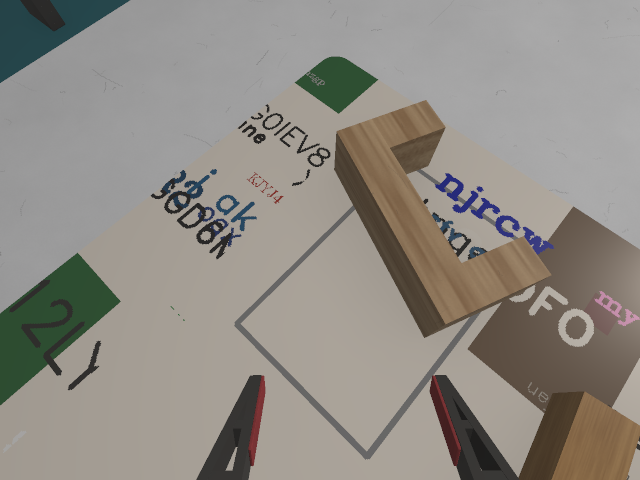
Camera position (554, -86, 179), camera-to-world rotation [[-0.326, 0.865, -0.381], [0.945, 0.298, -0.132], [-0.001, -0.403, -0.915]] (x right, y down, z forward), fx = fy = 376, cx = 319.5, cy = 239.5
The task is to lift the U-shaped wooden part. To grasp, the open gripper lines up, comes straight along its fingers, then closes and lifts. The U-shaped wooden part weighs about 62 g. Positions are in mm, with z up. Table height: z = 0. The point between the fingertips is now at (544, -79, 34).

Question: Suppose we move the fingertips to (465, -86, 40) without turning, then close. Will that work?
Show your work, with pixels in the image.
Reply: Open fingertips: (319, 190) and (458, 190)
Their height above the table: 40 mm
Way in: clear.
Between the pads: nothing. They close 5 mm to the side of it.
Answer: No.
